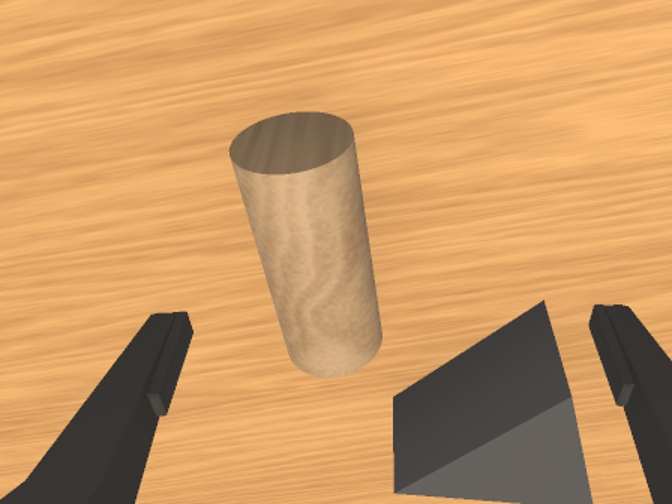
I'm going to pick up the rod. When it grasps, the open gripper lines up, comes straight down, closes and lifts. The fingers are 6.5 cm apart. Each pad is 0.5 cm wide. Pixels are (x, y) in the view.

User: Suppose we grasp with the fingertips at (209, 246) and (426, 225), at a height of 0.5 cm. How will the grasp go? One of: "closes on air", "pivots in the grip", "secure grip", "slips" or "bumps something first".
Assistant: secure grip
